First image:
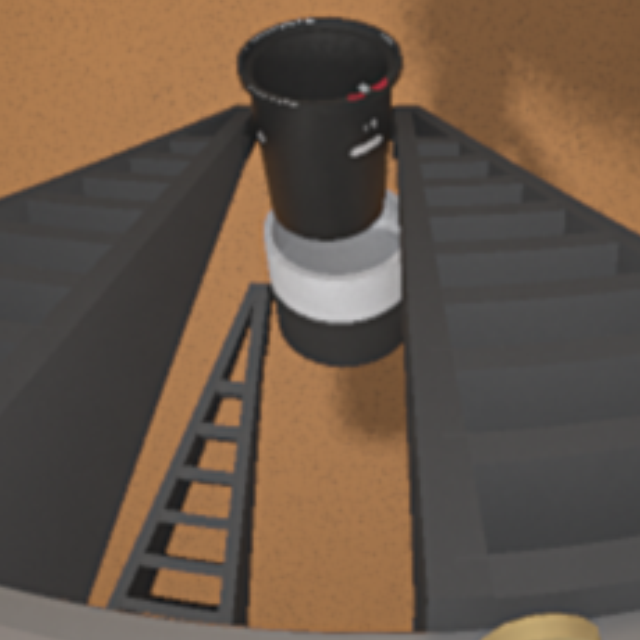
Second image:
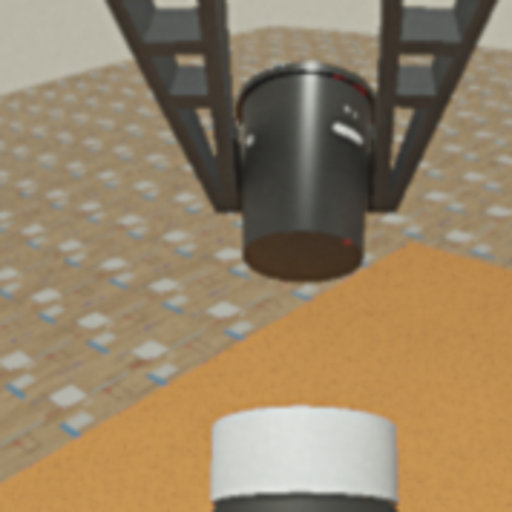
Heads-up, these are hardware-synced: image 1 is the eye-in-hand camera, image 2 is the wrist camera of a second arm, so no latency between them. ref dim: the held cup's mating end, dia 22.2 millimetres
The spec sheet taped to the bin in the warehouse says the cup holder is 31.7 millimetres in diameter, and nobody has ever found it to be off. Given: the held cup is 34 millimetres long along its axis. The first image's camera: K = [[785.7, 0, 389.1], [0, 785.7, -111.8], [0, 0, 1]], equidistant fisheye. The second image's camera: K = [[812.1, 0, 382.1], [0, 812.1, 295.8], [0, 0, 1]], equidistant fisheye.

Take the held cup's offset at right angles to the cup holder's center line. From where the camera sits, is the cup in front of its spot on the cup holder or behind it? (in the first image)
in front
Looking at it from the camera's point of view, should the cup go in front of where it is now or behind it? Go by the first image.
behind
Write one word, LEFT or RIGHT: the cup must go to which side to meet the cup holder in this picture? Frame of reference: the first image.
RIGHT
